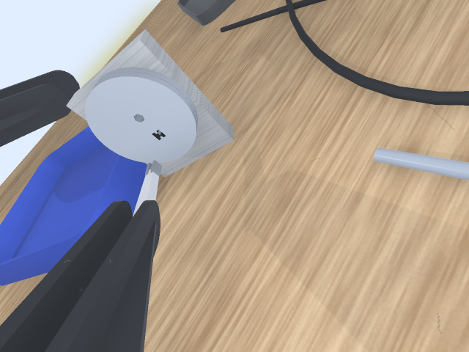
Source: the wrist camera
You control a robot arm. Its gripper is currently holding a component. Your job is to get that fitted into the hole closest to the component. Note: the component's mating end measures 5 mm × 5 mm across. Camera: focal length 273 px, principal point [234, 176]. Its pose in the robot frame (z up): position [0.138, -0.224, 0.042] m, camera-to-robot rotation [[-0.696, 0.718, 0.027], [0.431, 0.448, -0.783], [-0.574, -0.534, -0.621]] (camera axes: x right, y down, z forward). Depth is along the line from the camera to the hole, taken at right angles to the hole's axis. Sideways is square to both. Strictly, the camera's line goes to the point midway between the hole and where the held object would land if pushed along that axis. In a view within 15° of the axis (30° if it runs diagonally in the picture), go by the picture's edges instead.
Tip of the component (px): [154, 164]
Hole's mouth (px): [158, 134]
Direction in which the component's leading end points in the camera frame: [-0.03, -0.74, 0.67]
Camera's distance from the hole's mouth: 16.2 cm
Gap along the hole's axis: 0.0239 m
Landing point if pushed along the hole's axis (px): [162, 133]
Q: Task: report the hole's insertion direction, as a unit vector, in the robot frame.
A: [-0.51, -0.86, 0.00]
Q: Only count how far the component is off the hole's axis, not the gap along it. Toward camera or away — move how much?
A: 1.6 mm away from the camera.
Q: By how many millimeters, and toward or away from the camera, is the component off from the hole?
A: 1.6 mm toward the camera.
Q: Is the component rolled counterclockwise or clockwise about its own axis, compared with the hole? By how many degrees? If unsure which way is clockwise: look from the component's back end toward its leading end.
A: Unclear from this view: probably between 34° clockwise and 2° counterclockwise. A closer look or another angle would help.
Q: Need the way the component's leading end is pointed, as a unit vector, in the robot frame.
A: [-0.50, -0.87, 0.00]
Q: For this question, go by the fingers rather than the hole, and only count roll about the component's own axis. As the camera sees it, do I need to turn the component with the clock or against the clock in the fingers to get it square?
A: with
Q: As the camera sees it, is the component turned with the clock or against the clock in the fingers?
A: against
